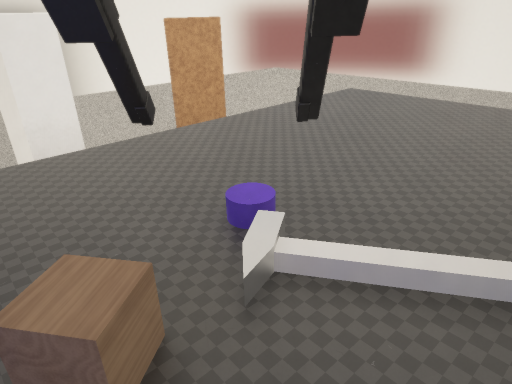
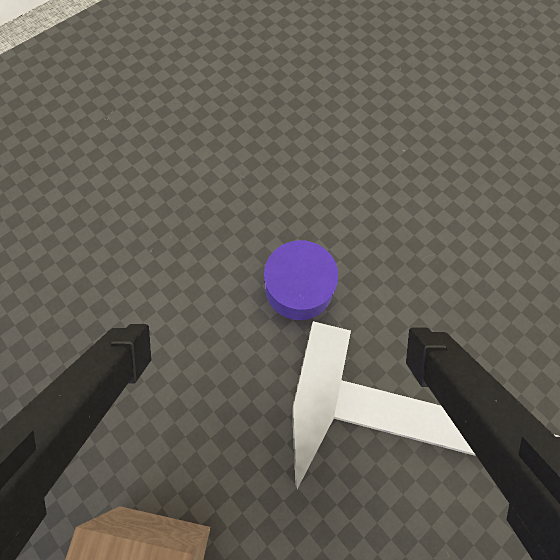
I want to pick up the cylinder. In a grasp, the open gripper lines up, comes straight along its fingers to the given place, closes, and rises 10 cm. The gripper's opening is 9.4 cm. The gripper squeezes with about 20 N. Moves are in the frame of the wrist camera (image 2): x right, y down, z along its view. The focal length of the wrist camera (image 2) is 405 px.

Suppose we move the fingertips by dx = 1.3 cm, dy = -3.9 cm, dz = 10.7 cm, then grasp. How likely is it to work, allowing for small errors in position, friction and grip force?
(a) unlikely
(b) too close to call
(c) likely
b
